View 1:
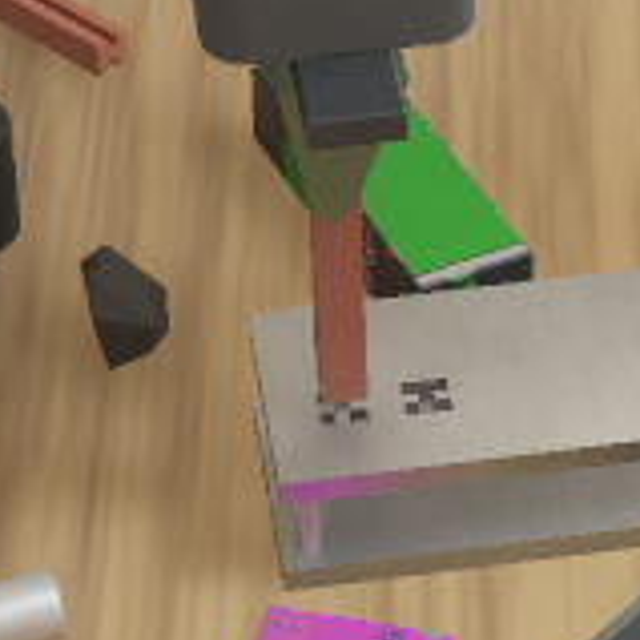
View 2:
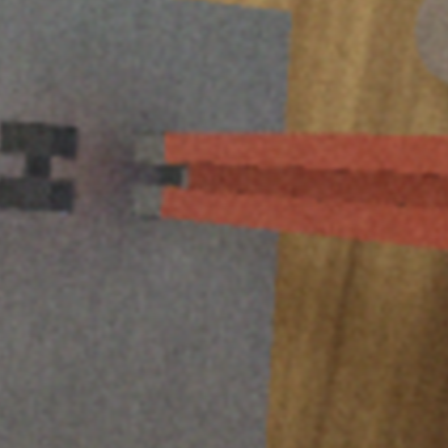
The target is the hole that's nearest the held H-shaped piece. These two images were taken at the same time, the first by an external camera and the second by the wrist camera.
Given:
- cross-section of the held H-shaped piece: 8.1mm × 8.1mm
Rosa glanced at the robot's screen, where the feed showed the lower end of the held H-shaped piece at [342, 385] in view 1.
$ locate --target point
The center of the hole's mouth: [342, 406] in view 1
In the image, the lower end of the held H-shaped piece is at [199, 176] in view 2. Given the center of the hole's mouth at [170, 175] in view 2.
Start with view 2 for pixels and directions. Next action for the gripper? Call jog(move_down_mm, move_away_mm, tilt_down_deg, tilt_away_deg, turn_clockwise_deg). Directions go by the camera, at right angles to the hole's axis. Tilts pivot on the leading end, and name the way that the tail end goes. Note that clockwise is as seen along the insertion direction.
jog(0.1, 0.1, 0, 0, 0)
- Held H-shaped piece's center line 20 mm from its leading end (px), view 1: [338, 298]
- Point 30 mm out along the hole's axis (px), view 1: [337, 274]
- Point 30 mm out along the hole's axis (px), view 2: [388, 190]
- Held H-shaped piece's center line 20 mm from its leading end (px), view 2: [343, 185]
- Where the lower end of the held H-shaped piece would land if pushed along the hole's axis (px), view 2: [169, 174]
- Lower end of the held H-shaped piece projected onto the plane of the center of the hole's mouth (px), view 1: [342, 406]
